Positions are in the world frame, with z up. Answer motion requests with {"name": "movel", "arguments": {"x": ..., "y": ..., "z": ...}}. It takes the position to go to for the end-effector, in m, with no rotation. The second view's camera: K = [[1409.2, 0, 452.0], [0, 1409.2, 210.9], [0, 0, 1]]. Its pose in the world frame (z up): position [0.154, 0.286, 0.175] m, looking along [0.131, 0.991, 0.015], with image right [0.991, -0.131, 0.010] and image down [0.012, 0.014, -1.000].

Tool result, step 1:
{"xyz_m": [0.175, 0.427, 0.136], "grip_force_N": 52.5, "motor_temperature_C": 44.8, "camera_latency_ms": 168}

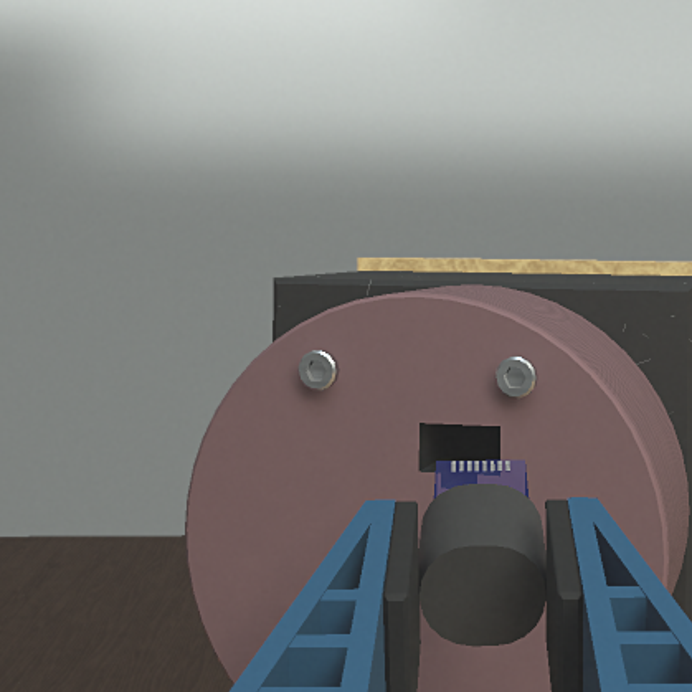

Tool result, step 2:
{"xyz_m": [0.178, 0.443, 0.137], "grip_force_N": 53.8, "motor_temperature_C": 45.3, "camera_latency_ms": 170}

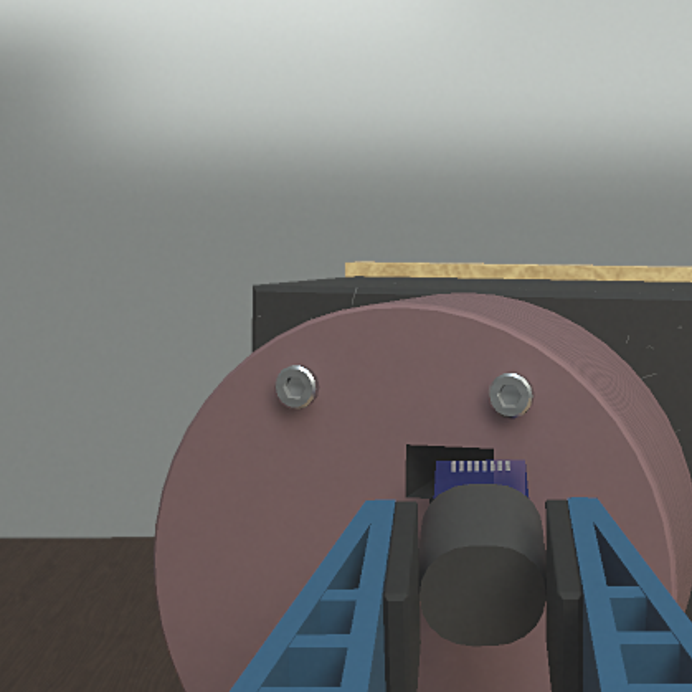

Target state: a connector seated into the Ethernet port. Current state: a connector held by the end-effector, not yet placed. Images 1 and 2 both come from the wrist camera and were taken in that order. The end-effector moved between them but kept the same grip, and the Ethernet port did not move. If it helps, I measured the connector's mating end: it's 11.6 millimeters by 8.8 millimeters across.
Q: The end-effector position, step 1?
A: [0.175, 0.427, 0.136]
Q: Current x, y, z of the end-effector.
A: [0.178, 0.443, 0.137]
